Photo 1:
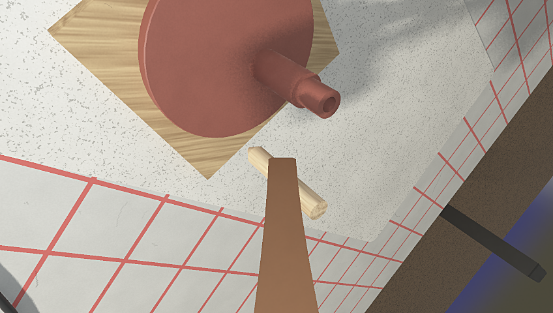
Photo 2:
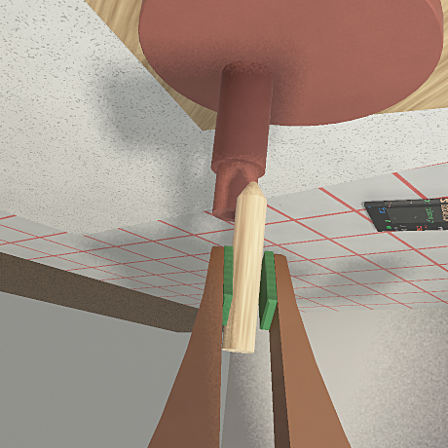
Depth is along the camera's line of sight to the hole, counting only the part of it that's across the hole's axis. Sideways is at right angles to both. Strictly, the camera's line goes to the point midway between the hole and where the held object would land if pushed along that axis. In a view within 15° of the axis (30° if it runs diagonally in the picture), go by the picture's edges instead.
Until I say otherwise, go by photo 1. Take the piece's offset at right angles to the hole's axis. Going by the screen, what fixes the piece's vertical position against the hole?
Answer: Bring it higher

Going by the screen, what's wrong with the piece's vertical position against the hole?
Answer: It's low

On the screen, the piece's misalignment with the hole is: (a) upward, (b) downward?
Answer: (b) downward

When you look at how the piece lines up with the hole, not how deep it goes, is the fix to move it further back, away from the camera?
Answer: Yes
